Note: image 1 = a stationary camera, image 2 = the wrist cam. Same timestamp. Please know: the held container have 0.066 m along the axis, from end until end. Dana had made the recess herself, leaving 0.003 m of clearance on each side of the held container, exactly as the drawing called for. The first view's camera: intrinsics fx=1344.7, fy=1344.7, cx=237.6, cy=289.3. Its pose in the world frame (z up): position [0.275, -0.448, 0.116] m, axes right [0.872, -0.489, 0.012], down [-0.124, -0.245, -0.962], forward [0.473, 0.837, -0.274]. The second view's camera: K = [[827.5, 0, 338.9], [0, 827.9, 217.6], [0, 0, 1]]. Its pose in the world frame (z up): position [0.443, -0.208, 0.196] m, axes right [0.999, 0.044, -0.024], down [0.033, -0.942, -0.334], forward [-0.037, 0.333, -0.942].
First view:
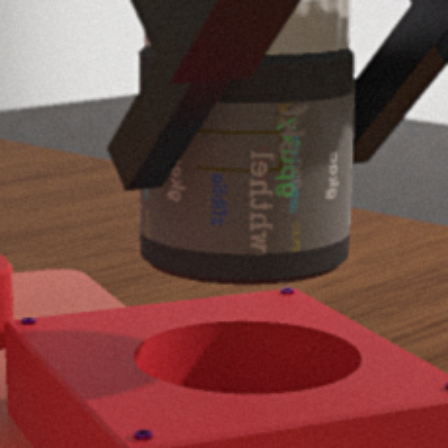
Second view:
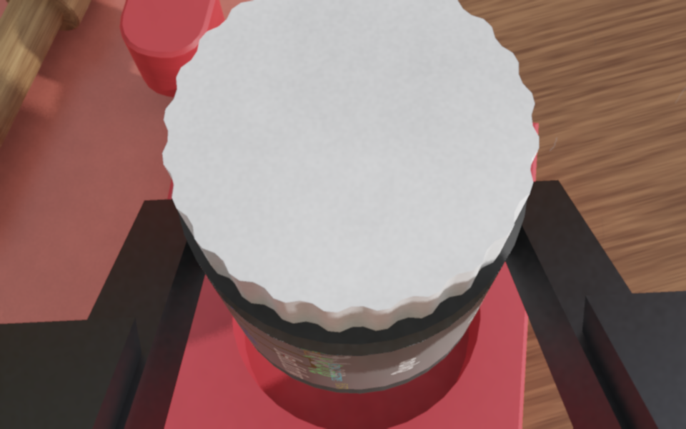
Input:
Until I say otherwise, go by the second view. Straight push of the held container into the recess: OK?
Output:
Yes. It's lined up and straight, so slide it straight in.
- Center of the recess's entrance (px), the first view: (247, 354)
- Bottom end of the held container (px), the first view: (244, 259)
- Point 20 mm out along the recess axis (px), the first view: (248, 280)
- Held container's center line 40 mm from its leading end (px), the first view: (246, 102)
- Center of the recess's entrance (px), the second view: (355, 304)
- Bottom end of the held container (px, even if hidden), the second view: (354, 266)
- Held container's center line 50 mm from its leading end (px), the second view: (351, 175)
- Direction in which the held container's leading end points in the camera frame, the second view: [0.03, 0.34, 0.94]
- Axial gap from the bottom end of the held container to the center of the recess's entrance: 25.2 mm
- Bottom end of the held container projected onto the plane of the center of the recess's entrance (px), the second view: (354, 296)
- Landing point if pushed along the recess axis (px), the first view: (243, 352)
